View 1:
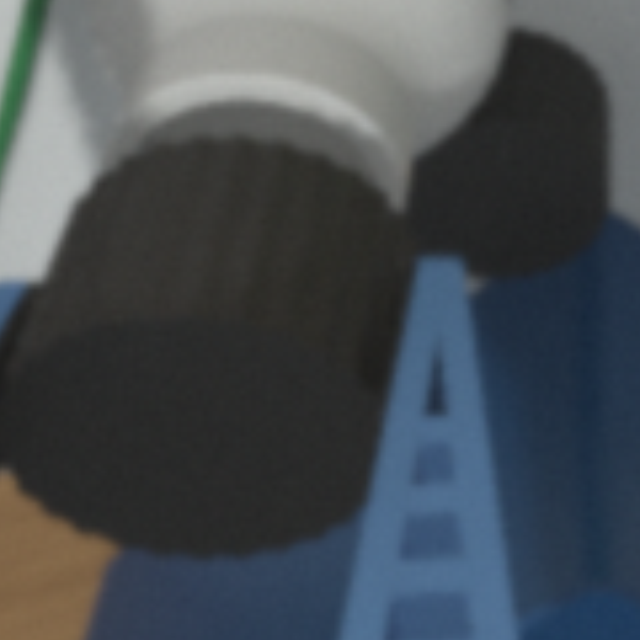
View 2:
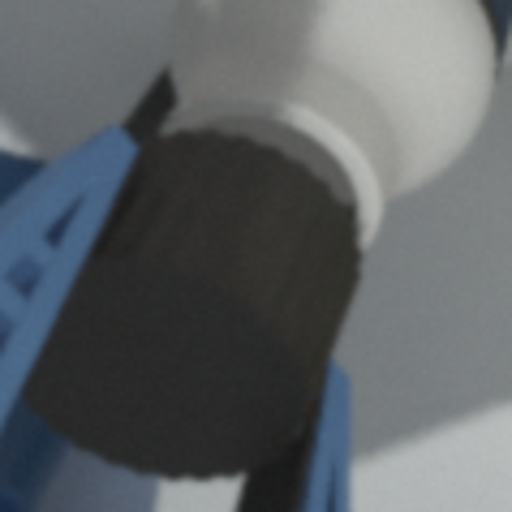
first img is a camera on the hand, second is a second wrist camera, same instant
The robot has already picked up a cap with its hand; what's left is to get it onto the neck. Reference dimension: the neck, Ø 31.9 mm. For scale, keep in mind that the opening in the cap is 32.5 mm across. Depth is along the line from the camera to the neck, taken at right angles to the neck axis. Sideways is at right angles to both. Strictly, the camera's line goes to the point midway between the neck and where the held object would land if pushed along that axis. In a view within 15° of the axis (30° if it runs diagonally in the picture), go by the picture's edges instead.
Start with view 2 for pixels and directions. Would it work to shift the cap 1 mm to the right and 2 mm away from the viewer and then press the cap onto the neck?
No. That move goes the wrong way. Move the cap 1 mm to the right and 2 mm toward the viewer. Then guide it straight on.

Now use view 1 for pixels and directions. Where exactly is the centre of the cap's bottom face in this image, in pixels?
(244, 261)

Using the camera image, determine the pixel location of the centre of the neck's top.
(254, 190)

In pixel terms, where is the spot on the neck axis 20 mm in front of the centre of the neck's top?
(214, 341)

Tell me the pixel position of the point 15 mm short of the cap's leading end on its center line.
(213, 382)

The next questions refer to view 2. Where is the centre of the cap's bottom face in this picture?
(226, 240)

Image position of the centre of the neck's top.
(262, 193)

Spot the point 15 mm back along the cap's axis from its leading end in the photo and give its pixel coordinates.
(179, 328)

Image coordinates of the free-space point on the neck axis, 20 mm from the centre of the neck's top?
(204, 304)

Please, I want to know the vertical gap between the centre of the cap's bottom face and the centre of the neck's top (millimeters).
8

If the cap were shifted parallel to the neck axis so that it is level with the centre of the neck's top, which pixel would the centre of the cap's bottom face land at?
(248, 200)

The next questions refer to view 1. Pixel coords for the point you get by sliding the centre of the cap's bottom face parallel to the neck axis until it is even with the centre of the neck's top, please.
(258, 207)

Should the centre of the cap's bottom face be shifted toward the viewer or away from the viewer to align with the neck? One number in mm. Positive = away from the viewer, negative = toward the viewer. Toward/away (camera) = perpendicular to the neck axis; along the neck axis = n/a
-2

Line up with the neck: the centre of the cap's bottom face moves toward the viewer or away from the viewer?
Toward
